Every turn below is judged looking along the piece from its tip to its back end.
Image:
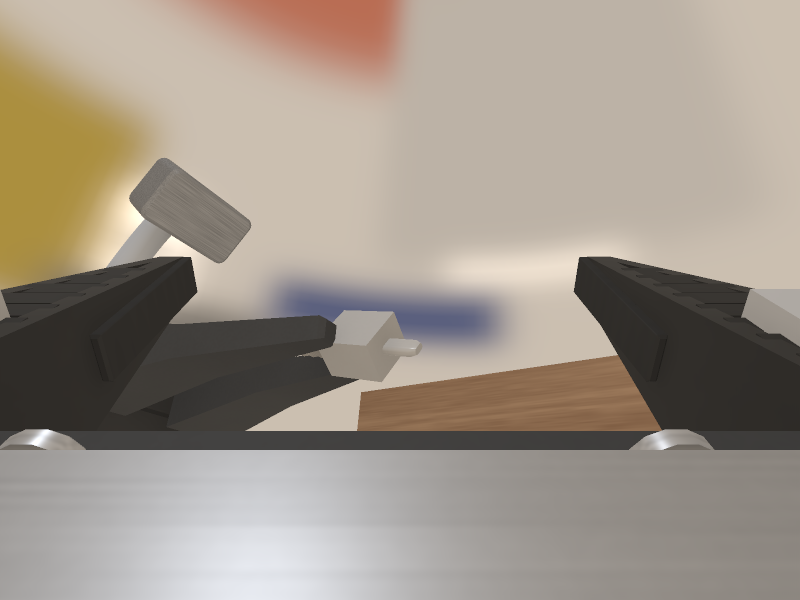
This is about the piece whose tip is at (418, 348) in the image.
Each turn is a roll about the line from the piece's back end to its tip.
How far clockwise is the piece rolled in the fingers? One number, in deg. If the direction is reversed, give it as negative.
30

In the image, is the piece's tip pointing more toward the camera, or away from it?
Toward

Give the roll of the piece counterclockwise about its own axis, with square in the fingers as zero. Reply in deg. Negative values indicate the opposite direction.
-30
